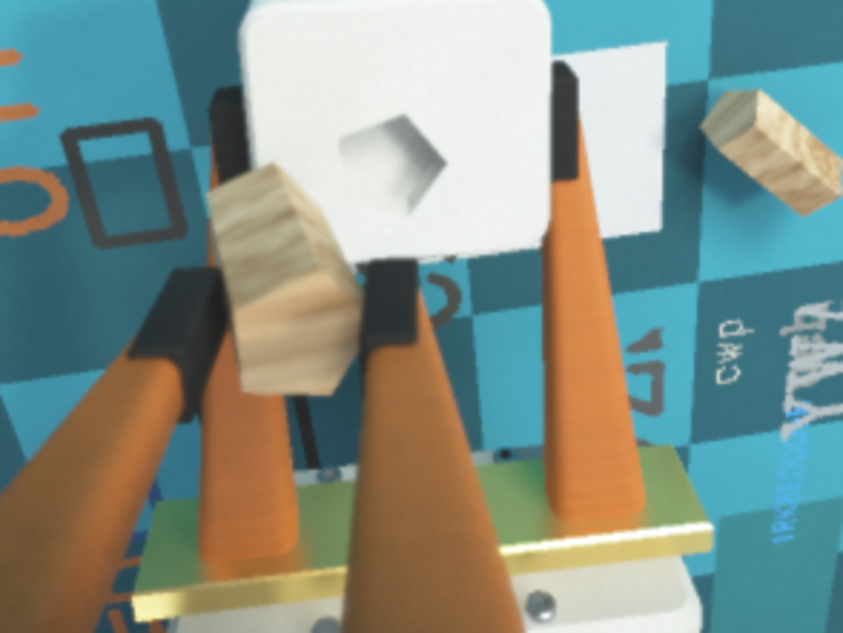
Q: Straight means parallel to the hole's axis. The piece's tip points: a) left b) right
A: a
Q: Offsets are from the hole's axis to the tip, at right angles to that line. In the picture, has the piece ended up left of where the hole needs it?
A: Yes
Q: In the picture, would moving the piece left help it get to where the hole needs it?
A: No
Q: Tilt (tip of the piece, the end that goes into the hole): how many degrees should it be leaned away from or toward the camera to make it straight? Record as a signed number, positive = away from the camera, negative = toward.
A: -2°
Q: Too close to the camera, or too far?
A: Too far.
